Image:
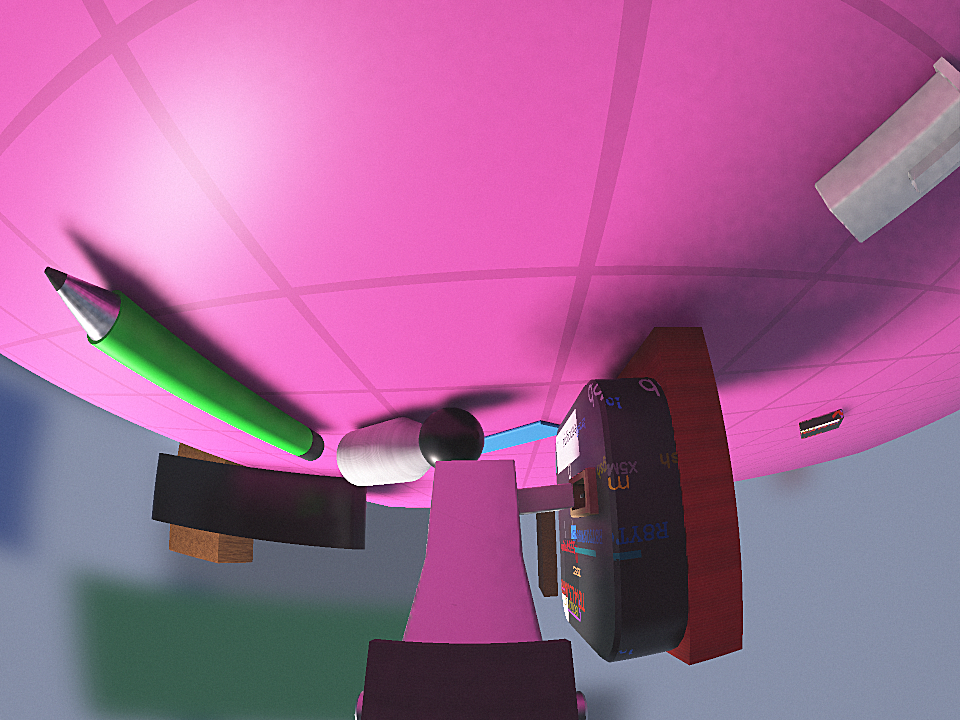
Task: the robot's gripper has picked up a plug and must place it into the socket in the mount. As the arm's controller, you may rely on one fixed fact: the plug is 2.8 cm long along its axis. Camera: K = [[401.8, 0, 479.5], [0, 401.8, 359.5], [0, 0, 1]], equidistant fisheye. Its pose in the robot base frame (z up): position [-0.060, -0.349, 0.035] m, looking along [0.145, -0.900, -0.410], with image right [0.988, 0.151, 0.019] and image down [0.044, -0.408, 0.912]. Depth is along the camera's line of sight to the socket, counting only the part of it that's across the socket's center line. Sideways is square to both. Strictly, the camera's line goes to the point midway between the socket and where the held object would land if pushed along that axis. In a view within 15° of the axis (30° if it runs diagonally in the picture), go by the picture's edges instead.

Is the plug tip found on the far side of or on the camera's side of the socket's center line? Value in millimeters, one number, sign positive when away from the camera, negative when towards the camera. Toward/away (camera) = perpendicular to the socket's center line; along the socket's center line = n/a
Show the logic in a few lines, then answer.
Tip at (565, 497), socket at (577, 495)
Gap along the axis ≈ 1.8 mm
Pushed straight in, it lands at (573, 496)
Its miss has a component of 3.9 px away from the camera
Scale that way ≈ 0.99 px/mm
Offset = 3.9 / 0.99 = 3.9 mm
Answer: 3.9
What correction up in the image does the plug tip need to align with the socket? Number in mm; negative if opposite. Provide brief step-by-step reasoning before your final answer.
Tip at (565, 497), socket at (577, 495)
Gap along the axis ≈ 1.8 mm
Pushed straight in, it lands at (573, 496)
Its miss has a component of 1.4 px down in the image
Scale that way ≈ 4.7 px/mm
Offset = 1.4 / 4.7 = 0.3 mm
Answer: 0.3
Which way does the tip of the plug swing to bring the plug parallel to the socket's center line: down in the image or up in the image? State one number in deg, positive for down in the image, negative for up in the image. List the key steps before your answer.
Tip at (565, 497)
10 mm back along its center line: (519, 502)
If it were straight, that would be at (518, 499)
The difference has a component of 2.8 px down in the image
At about 4.68 px/mm, that's 2.8 / 4.68 = 0.6 mm
Its tail end leans asin(0.6 / 10) = 3° that way, so its tip points up in the image
Answer: 3
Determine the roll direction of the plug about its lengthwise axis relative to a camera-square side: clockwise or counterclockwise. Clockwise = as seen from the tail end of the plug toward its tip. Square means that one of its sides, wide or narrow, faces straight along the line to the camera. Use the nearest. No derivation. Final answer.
counterclockwise
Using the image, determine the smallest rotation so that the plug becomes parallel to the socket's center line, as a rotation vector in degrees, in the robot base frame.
[1, -4, 6]
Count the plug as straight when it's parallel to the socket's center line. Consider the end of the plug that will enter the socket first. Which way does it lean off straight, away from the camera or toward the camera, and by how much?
Away from the camera, 6°
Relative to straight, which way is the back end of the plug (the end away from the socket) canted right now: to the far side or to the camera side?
Camera side
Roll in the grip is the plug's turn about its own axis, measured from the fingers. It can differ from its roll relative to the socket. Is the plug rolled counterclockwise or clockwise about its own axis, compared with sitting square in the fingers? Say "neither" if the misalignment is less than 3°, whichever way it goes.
clockwise
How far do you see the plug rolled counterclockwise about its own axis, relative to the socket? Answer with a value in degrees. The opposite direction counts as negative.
0
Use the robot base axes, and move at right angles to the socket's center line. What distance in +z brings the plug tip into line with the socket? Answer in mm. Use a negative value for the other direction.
0.0
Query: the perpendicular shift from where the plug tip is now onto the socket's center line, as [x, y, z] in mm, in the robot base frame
[-0.7, 3.9, 0.0]
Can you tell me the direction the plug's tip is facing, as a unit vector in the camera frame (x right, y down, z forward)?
[0.99, -0.05, 0.11]
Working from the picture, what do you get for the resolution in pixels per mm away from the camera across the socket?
1.0
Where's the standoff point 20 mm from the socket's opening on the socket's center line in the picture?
(479, 499)
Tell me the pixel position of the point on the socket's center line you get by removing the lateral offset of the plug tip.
(568, 495)
